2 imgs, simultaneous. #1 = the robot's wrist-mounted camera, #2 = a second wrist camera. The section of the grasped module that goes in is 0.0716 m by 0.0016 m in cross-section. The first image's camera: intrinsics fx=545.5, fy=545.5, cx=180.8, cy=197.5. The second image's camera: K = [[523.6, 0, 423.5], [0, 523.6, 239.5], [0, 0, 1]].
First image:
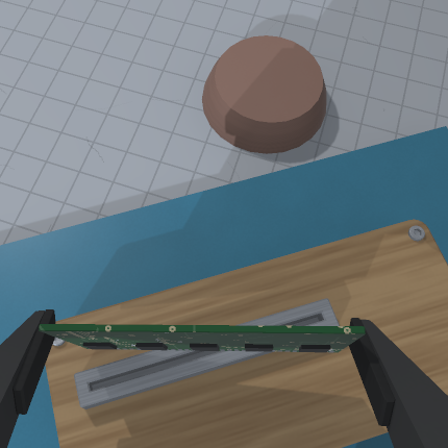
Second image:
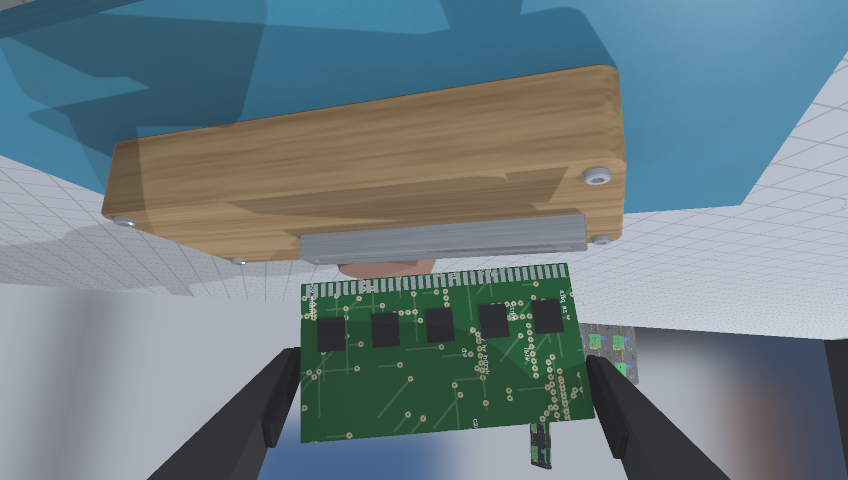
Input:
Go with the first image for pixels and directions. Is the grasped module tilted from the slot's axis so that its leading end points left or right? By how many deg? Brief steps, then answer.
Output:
Leading end at x=209, y=347
30 mm back along its center line: x=200, y=334
If it were straight, that would be at x=214, y=324
The difference has a component of 14.1 px left
At about 4.23 px/mm, that's 14.1 / 4.23 = 3.3 mm
Its back end leans asin(3.3 / 30) = 6° that way, so its leading end points right
So: 6 deg right
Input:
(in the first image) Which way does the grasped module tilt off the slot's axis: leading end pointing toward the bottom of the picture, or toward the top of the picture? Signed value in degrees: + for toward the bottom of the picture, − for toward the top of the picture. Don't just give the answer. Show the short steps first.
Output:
Leading end at x=209, y=347
30 mm back along its center line: x=200, y=334
If it were straight, that would be at x=214, y=324
The difference has a component of 10.0 px toward the bottom of the picture
At about 4.26 px/mm, that's 10.0 / 4.26 = 2.3 mm
Its back end leans asin(2.3 / 30) = 4° that way, so its leading end points toward the top of the picture
So: -4
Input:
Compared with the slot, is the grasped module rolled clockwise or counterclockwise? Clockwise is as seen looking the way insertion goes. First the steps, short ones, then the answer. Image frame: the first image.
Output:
Across its leading end, its midline runs from x=92, y=346 to x=332, y=349
Matched to the slot, that would run from x=95, y=384 to x=323, y=311
So it's rolled about 18° clockwise
So: Clockwise
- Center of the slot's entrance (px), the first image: x=209, y=350
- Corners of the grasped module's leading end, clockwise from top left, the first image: x=93, y=343, x=332, y=346, x=332, y=352, x=92, y=349
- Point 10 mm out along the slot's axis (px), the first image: x=210, y=343
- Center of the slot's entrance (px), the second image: x=434, y=255
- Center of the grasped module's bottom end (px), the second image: x=434, y=274
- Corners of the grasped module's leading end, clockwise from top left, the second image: x=306, y=283, x=561, y=262, x=560, y=264, x=307, y=285
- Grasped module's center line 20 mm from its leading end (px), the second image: x=441, y=348
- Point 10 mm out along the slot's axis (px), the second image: x=433, y=291
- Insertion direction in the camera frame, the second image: [0.03, -0.96, 0.27]
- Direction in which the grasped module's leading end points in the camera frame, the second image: [-0.08, -0.93, 0.35]
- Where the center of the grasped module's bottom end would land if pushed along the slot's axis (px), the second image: x=434, y=254
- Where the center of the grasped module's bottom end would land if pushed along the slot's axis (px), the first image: x=208, y=351
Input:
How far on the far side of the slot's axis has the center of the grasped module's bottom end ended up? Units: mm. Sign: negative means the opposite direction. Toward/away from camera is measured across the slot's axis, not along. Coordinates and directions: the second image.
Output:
-0.3
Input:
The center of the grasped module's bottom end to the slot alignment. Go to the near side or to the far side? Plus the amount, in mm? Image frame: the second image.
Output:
0.3 mm to the far side
